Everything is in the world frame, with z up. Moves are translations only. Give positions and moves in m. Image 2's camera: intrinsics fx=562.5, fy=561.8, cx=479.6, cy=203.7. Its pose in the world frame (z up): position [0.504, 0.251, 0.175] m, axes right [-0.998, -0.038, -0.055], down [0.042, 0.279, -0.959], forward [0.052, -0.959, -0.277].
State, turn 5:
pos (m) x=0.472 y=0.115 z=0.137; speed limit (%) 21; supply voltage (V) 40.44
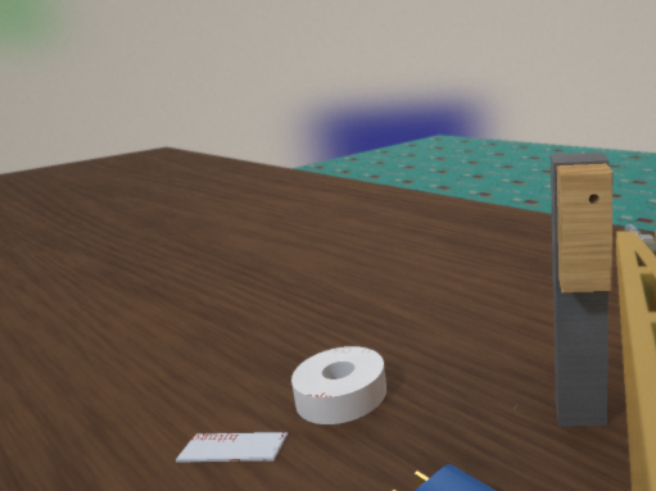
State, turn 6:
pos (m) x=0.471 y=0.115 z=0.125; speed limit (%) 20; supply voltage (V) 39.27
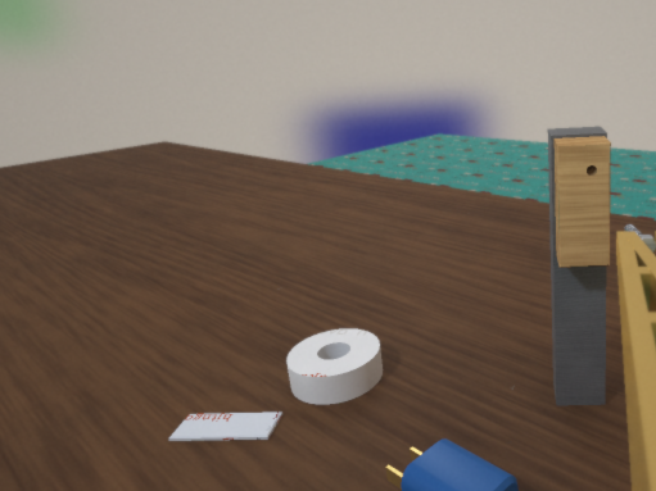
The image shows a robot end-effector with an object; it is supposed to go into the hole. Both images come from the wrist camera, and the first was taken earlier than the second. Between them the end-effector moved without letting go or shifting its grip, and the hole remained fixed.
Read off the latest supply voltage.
39.27 V
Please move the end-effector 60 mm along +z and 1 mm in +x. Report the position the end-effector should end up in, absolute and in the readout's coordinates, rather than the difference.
x=0.472 y=0.115 z=0.185
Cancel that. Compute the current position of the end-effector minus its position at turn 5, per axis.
x=-0.001 y=0.000 z=-0.012
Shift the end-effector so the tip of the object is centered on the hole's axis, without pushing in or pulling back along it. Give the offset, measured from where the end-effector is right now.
x=0.000 y=0.000 z=0.000
